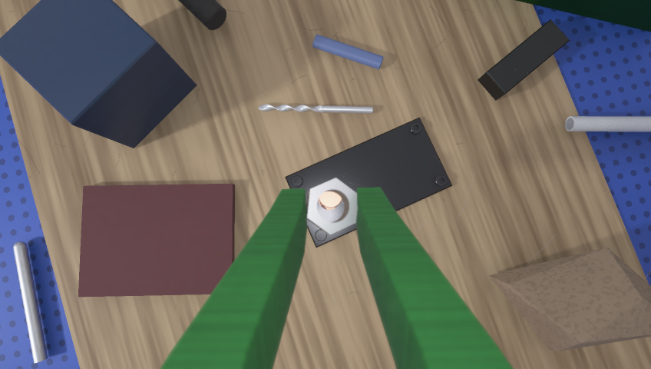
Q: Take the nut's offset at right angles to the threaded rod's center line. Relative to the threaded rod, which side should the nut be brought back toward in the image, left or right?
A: Right

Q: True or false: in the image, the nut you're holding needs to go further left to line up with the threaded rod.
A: False

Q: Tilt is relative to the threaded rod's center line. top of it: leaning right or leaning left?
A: right

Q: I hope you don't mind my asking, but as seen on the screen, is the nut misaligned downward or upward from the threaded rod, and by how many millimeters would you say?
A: Downward, 6 mm
